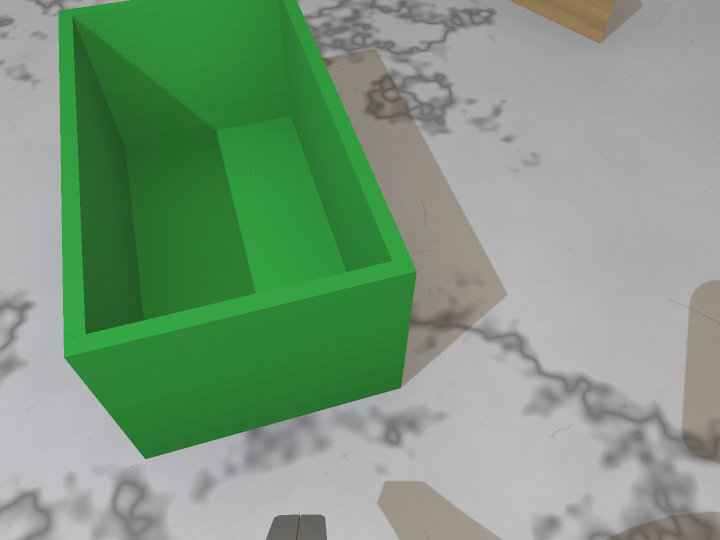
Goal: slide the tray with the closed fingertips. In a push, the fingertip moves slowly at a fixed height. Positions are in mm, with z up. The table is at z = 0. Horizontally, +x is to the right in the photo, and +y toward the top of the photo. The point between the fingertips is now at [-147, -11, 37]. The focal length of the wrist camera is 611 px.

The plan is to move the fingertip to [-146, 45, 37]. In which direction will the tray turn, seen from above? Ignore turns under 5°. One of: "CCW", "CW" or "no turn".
CCW
